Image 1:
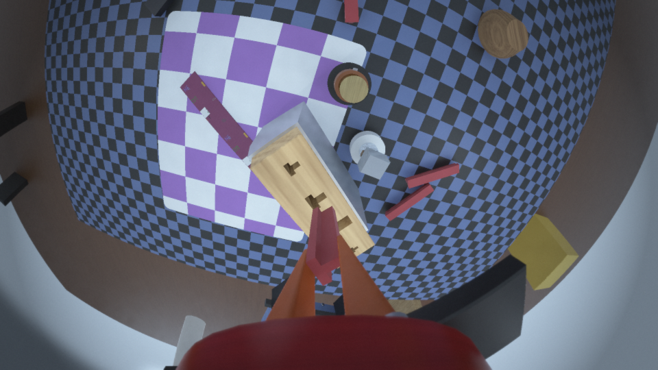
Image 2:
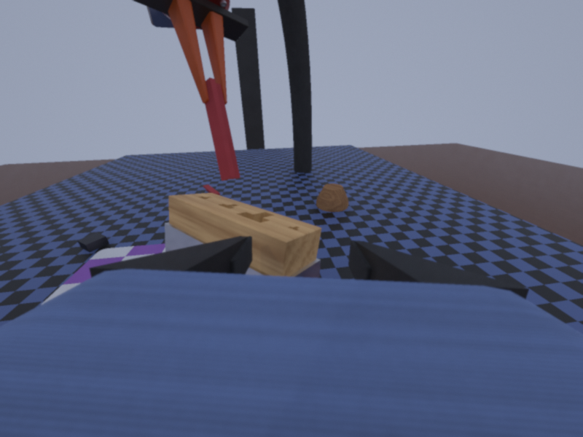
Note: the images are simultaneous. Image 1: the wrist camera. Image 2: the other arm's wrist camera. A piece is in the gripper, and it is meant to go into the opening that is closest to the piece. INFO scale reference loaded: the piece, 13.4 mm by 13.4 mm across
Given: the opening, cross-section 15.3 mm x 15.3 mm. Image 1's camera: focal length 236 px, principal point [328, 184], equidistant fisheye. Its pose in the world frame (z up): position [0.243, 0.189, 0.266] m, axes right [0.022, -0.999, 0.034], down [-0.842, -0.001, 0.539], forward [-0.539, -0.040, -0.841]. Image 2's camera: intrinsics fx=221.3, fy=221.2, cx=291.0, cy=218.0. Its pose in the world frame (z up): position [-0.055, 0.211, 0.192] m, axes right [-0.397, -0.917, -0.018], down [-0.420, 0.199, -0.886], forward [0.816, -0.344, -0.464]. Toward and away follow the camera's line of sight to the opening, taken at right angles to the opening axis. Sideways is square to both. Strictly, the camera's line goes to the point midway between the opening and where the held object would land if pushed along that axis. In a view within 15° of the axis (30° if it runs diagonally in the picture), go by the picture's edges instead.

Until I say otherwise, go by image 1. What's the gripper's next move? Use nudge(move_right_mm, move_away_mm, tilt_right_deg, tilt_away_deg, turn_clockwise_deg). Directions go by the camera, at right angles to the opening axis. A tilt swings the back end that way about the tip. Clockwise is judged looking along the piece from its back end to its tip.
nudge(-1.5, 1.4, 6, 19, -2)

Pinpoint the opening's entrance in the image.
[317, 200]

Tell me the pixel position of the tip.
[325, 212]

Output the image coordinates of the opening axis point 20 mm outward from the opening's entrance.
[323, 212]

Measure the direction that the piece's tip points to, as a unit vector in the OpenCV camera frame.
[-0.03, -0.17, 0.98]

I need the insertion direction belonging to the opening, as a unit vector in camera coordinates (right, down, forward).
[-0.25, -0.41, 0.88]

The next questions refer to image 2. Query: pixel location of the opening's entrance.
[230, 205]

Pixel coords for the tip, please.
[232, 178]

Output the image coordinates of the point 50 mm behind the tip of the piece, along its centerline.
[220, 119]

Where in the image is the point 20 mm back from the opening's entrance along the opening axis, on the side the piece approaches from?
[231, 183]

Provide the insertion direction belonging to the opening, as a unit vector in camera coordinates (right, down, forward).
[-0.13, 0.95, 0.27]

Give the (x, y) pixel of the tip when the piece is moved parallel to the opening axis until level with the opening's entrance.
[231, 205]

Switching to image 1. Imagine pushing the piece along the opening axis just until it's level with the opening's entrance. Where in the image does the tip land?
[318, 197]
